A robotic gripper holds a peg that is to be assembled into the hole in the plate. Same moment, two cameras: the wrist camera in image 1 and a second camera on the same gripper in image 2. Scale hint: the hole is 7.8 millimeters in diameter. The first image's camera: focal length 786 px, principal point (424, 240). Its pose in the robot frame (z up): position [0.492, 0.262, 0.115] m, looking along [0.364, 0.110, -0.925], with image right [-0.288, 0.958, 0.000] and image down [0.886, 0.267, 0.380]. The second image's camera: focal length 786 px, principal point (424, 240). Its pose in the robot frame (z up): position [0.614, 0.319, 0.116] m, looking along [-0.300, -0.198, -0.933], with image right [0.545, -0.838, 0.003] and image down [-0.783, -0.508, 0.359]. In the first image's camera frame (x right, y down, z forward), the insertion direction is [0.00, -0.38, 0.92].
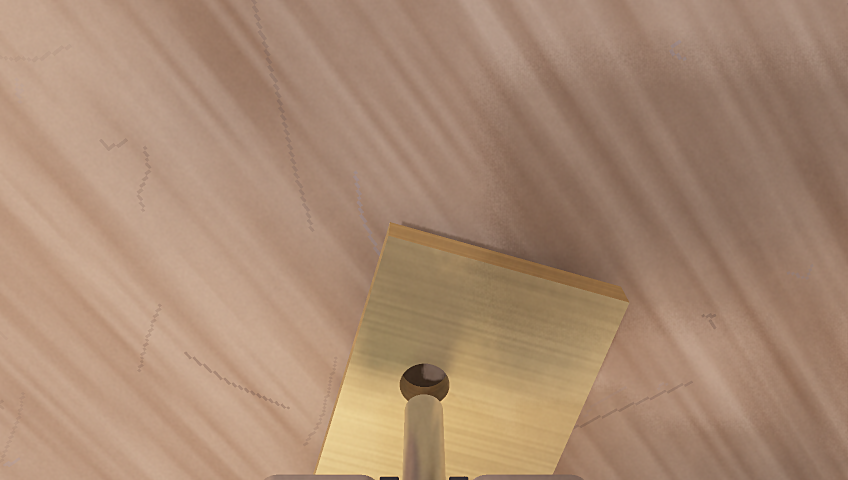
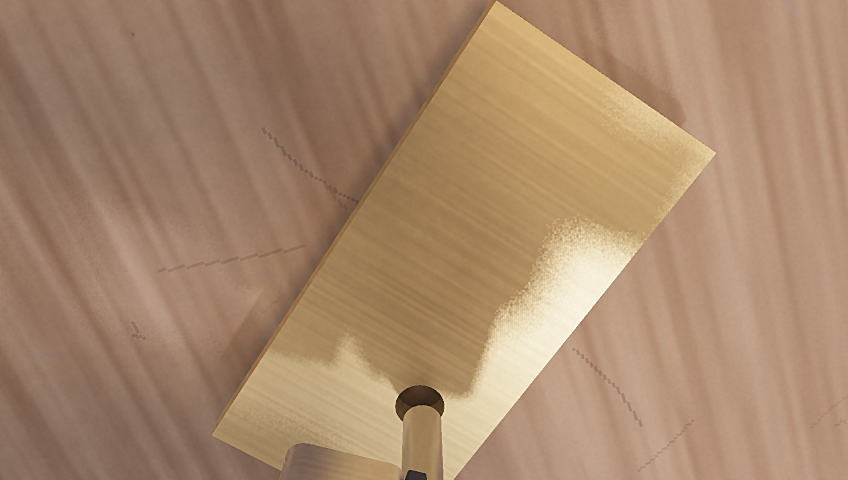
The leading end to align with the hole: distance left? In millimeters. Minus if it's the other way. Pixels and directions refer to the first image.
-0.1
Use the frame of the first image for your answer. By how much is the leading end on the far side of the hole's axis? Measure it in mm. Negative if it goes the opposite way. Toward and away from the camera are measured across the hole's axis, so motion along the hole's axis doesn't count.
1.0
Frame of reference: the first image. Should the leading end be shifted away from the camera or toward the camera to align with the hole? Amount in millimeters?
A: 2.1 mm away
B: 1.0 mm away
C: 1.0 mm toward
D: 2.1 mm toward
C
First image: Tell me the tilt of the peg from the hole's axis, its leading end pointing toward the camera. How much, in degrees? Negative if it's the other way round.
0
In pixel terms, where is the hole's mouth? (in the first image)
(424, 385)
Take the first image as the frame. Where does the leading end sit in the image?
(423, 407)
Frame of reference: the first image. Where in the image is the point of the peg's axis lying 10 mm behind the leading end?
(423, 449)
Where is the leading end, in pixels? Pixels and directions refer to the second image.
(422, 418)
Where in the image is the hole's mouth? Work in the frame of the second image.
(419, 406)
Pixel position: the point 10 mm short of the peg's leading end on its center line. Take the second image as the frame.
(422, 459)
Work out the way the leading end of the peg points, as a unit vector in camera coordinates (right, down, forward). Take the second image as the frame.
[0.00, -0.36, 0.93]
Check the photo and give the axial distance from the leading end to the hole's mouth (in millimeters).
4.6 mm
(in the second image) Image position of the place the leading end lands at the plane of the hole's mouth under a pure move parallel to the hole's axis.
(422, 401)
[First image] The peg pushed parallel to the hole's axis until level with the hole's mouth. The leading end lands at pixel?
(423, 390)
